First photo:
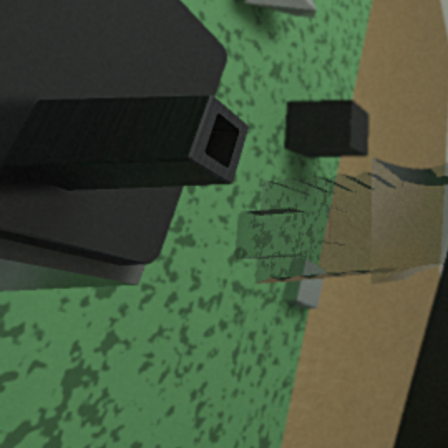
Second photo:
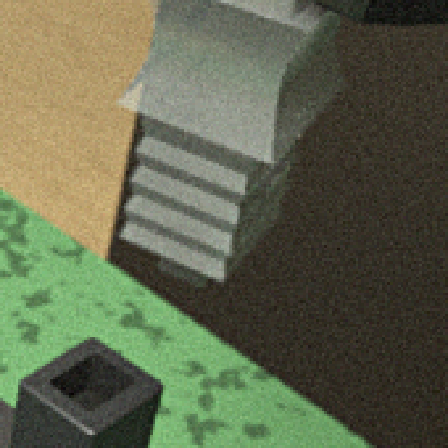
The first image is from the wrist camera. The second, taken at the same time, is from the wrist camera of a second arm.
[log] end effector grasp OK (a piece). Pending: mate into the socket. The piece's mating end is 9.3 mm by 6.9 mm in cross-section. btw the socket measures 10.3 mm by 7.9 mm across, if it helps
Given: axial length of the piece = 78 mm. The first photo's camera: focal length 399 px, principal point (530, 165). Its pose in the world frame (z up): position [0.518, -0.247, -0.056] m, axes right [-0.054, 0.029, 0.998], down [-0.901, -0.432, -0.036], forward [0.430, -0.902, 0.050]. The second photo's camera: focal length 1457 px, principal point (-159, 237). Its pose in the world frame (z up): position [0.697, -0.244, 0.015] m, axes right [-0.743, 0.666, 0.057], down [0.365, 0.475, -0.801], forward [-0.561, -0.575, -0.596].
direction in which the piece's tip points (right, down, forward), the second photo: [-0.03, 0.78, 0.62]
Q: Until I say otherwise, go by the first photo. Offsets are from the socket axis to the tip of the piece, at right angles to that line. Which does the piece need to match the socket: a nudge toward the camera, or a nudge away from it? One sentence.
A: It needs a nudge away from the camera.
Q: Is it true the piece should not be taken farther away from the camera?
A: No
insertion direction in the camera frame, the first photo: [-1.00, 0.04, -0.05]
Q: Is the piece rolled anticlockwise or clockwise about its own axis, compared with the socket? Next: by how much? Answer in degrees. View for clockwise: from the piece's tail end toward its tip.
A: anticlockwise, 11 degrees
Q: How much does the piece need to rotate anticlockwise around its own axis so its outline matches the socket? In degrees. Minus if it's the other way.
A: -11
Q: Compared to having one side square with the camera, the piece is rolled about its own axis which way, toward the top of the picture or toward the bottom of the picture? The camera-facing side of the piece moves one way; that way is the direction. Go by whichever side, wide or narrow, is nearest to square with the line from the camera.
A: up
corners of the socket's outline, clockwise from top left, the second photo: (46, 382), (94, 351), (138, 381), (90, 413)
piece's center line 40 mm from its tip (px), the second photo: (249, 19)
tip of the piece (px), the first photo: (247, 236)
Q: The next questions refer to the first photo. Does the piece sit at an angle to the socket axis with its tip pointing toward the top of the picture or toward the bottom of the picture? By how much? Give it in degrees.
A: down, 2 degrees
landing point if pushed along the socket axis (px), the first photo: (198, 238)
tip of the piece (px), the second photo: (192, 262)
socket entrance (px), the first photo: (223, 140)
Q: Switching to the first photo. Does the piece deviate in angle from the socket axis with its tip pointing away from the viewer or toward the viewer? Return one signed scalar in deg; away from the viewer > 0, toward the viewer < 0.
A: -1
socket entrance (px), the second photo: (92, 381)
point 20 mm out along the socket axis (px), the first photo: (314, 137)
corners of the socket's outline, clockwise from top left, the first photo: (217, 111), (240, 130), (228, 169), (204, 153)
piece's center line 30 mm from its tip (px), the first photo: (395, 223)
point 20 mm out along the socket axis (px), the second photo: (117, 268)
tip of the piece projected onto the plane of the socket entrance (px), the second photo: (180, 313)
